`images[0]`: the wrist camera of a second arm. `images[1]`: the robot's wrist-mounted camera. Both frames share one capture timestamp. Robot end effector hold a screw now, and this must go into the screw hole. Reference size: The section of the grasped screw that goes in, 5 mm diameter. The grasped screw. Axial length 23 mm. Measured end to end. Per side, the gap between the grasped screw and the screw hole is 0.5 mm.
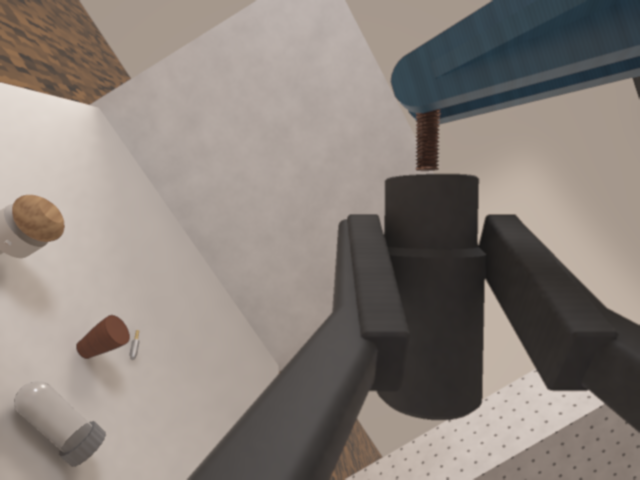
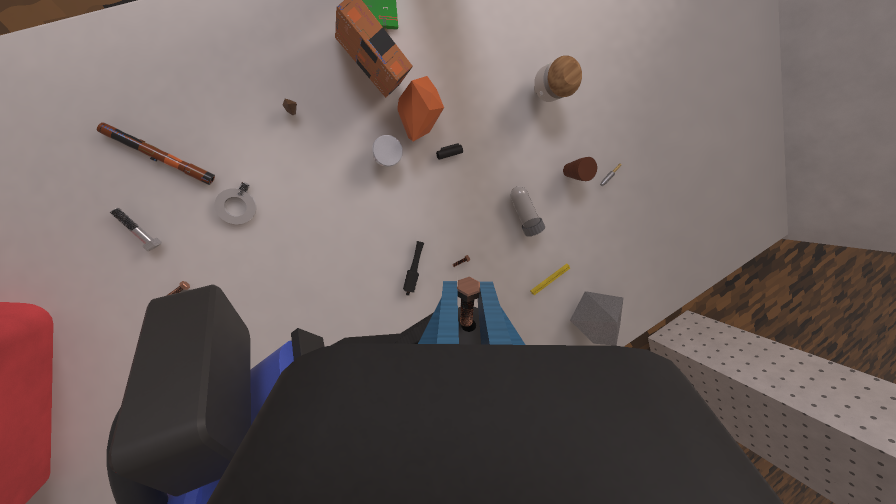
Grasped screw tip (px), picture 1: (427, 170)
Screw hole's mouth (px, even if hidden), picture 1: (430, 178)
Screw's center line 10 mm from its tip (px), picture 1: (427, 121)
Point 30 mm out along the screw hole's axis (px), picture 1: (432, 32)
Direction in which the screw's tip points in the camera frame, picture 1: [0.00, 1.00, 0.05]
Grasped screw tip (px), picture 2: (466, 321)
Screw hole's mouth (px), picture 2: (468, 325)
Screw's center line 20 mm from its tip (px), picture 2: (468, 290)
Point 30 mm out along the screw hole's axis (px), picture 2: (472, 276)
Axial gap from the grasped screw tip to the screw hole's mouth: 1.6 mm
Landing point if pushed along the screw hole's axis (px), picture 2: (466, 323)
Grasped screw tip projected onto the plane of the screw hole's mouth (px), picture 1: (427, 177)
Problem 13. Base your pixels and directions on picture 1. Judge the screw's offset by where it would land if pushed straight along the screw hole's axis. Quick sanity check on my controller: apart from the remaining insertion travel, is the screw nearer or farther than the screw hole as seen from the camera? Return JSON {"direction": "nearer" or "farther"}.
{"direction": "nearer"}
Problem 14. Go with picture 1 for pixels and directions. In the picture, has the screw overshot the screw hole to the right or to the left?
It has overshot to the left.
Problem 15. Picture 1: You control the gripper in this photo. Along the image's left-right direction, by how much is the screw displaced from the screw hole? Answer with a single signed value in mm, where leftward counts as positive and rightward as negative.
+0.7 mm
